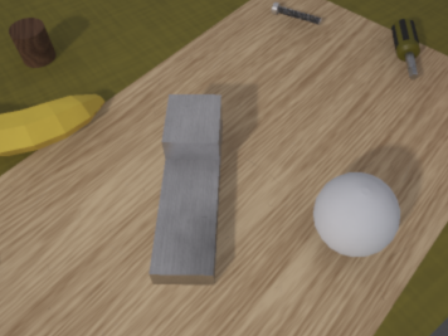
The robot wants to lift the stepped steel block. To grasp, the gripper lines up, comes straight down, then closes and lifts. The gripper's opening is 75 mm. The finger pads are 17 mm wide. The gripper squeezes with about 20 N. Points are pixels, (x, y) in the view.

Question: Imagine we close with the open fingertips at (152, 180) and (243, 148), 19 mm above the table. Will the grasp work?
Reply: No
